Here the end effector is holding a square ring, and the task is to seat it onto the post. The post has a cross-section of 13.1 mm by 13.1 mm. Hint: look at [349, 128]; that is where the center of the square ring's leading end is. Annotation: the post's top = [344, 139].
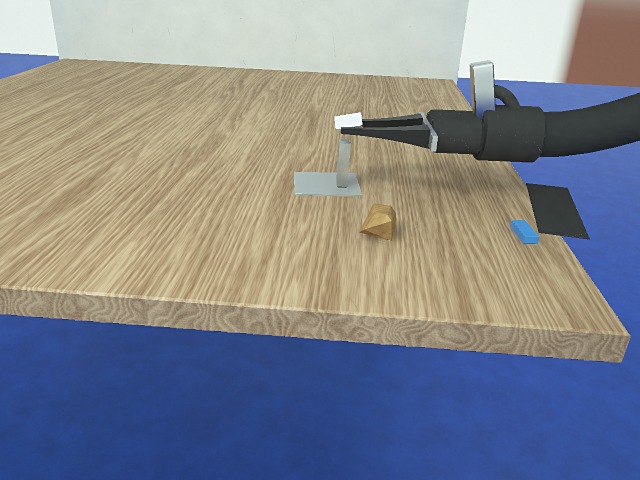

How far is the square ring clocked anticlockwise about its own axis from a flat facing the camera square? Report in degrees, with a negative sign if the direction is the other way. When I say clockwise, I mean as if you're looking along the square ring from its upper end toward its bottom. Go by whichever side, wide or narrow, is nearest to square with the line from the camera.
0
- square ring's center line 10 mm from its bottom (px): [348, 119]
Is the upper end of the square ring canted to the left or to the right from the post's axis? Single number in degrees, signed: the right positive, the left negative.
-12
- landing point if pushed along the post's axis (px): [348, 140]
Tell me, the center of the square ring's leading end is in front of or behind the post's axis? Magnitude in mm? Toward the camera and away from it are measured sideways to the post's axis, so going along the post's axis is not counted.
Can't tell exactly from this view: probably between 6.0 mm in front and 11.0 mm behind. I'd look again from closer, or from another side.
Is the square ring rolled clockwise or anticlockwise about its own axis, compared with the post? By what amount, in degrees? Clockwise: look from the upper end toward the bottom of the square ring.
5° clockwise
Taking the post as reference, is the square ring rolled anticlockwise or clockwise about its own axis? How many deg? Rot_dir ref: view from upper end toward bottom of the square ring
5° clockwise
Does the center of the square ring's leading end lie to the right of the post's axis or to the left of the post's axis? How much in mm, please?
4.6 mm right
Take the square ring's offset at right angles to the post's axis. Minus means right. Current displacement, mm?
-4.6 mm
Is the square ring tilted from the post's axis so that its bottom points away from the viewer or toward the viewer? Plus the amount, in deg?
20° toward
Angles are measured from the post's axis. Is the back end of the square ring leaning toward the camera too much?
No
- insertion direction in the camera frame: [-0.04, 0.89, 0.45]
